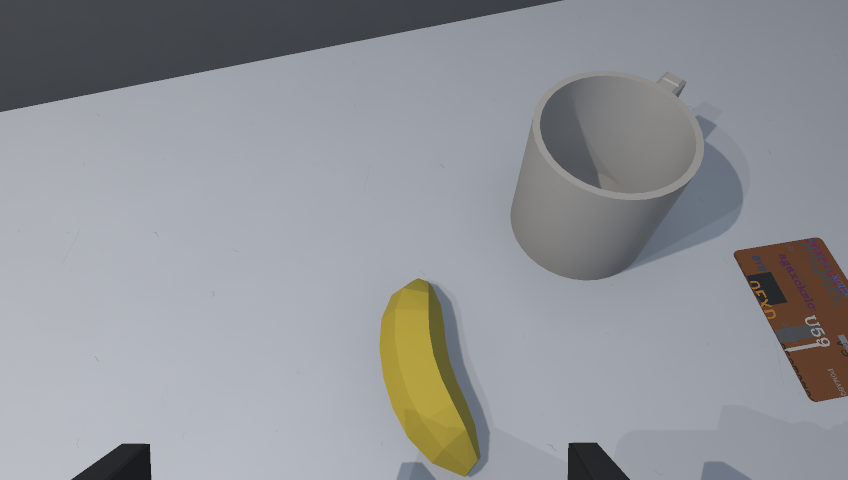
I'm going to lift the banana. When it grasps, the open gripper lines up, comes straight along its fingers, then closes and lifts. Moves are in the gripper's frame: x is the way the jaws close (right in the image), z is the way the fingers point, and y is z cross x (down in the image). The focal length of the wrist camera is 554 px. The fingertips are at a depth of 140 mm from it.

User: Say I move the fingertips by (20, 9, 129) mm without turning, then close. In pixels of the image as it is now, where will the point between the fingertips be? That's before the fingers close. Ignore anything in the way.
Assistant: (431, 359)

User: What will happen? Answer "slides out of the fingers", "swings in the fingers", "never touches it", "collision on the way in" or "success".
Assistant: success

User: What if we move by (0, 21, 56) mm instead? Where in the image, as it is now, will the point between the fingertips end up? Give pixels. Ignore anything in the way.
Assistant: (378, 452)

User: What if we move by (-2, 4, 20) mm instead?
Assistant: (360, 454)

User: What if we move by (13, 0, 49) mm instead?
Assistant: (414, 402)

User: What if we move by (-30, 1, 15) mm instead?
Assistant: (257, 452)
